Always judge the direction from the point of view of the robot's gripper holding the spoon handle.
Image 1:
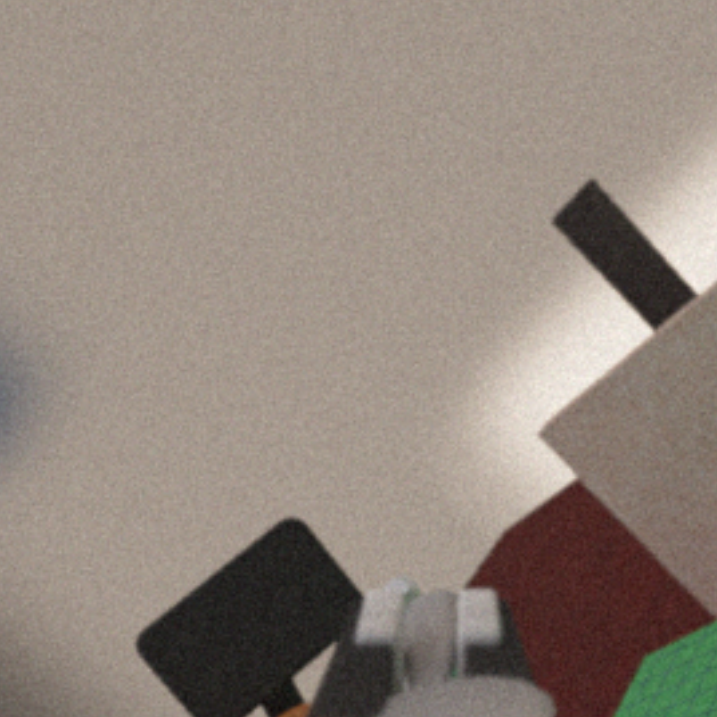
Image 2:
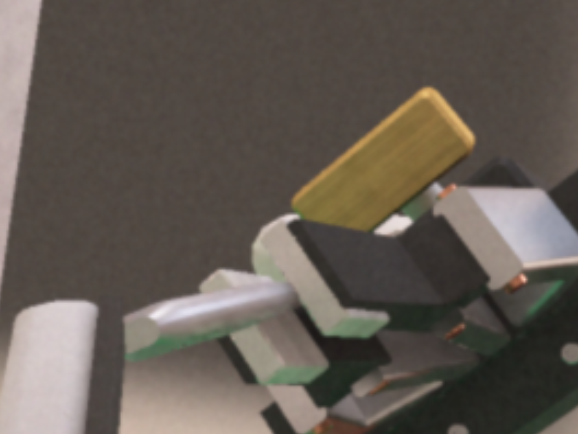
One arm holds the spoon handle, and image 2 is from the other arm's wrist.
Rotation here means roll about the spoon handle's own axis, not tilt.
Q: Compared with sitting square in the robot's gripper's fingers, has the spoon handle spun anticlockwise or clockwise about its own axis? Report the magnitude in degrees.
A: 15.6° anticlockwise

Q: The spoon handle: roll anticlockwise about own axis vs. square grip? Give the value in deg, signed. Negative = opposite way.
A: 15.6
